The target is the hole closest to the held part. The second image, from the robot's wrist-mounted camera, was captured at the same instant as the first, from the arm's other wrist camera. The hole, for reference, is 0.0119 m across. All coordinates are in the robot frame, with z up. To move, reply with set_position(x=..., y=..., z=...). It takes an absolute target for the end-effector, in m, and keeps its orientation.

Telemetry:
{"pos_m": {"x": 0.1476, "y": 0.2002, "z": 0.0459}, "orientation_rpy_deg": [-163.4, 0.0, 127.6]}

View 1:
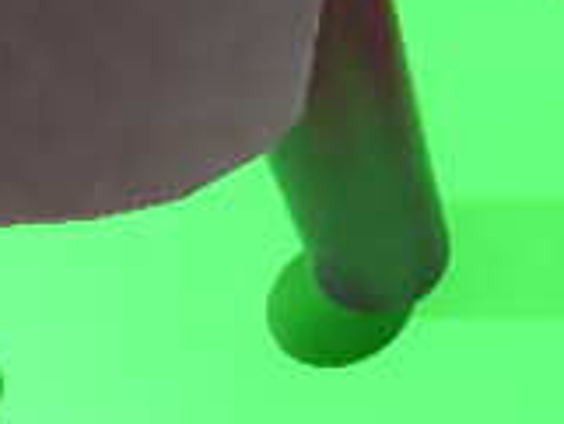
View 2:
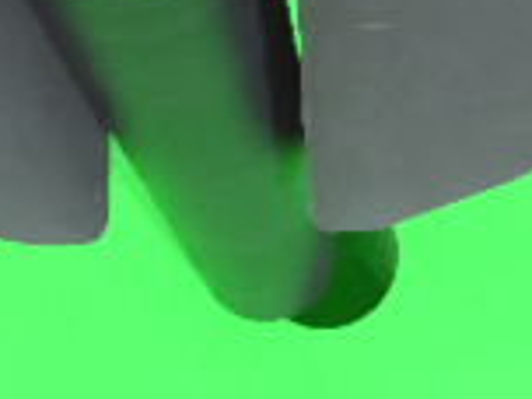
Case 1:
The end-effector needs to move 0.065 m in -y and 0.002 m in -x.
set_position(x=0.1456, y=0.1352, z=0.0459)
